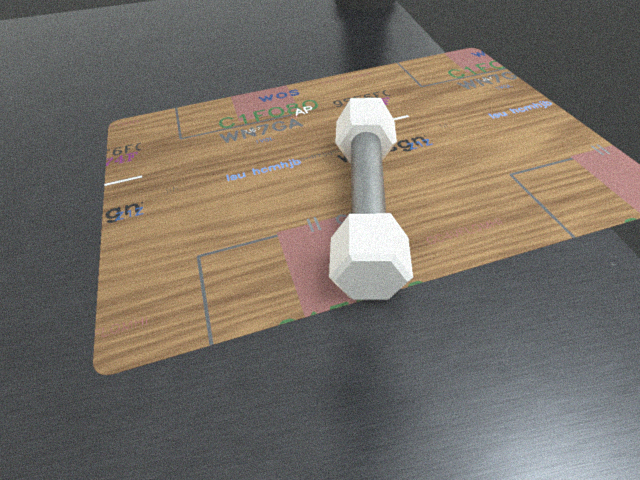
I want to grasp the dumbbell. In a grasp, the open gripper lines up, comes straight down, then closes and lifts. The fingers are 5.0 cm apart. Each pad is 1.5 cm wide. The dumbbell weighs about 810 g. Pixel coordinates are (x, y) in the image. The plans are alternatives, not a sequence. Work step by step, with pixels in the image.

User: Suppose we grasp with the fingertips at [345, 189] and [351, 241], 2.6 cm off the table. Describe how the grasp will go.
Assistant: Way in: a finger hits the dumbbell at [349, 223].
Answer: A finger hits the dumbbell on the way in.

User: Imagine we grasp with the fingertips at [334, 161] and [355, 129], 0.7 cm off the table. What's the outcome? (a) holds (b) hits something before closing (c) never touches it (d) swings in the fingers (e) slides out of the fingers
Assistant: Way in: clear.
The fingers overlap it by 3.6 cm from their tips.
Width at the pads: 4.0 cm
Once gripped, the pads press on it about 10° from head-on.
Weight: about 810 g
Center of mass: [367, 184], 7.5 cm horizontally from the middle of where it's gripped
That's more twist than the pads can resist.
Answer: d

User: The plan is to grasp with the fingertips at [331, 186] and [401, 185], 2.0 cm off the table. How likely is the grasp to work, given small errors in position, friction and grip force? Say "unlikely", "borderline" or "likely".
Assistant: Way in: clear.
The fingers overlap it by 1.3 cm from their tips.
Width at the pads: 2.3 cm
Once gripped, the pads press on it head-on.
Weight: about 810 g
Center of mass: [367, 184], 0.0 cm horizontally from the middle of where it's gripped
The pads can hold that.
Answer: likely

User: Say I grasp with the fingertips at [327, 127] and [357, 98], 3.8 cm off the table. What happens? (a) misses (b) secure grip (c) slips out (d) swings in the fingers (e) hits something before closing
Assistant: Way in: clear.
The fingers overlap it by 0.4 cm from their tips.
They meet a corner or a slope.
That's too steep for friction to hold.
Answer: c

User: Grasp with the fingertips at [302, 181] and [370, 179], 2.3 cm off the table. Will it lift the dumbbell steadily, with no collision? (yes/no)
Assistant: Way in: a finger hits the dumbbell at [371, 163].
Answer: no

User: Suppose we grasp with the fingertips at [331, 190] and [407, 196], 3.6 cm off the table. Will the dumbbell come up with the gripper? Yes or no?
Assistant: Way in: clear.
Between the pads: nothing. They close 0.2 cm short of it.
Answer: No
